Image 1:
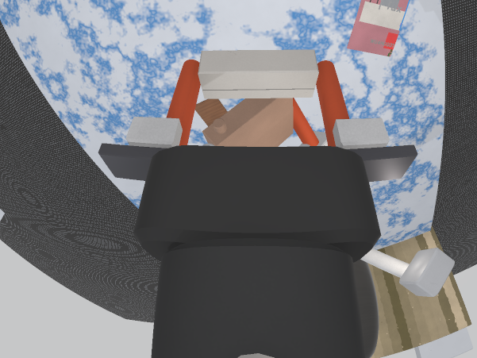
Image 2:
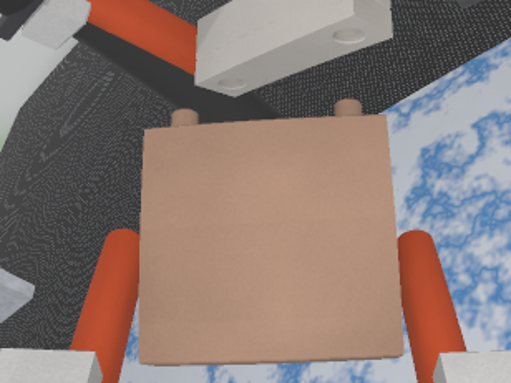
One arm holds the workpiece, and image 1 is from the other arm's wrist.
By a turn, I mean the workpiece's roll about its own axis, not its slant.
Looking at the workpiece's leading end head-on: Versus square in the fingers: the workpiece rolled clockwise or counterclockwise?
Clockwise
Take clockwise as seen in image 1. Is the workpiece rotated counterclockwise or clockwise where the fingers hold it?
Clockwise
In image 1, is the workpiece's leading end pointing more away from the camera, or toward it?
Toward
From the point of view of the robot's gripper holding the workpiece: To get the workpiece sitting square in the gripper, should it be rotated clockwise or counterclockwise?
Clockwise
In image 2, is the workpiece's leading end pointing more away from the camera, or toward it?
Away
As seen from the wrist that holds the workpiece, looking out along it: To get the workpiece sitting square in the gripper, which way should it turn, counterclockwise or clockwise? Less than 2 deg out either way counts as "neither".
Clockwise
